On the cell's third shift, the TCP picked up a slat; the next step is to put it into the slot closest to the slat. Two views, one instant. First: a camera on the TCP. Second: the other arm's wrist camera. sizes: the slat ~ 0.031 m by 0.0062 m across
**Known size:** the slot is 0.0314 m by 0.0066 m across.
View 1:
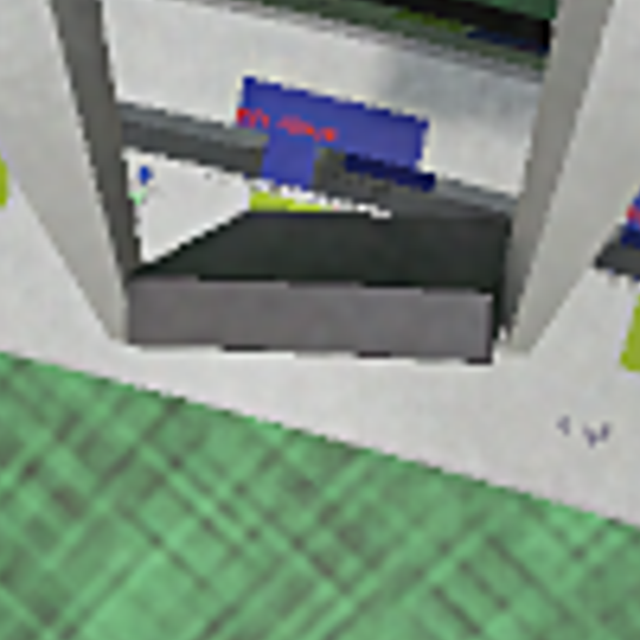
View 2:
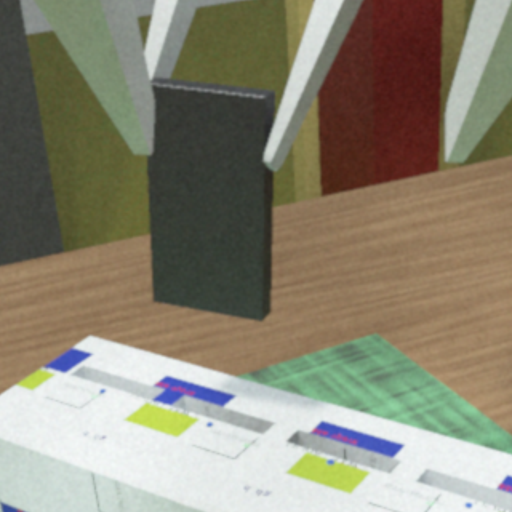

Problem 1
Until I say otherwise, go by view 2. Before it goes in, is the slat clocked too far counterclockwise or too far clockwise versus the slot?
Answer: counterclockwise

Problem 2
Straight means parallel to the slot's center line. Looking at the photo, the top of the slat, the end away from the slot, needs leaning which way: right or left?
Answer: left
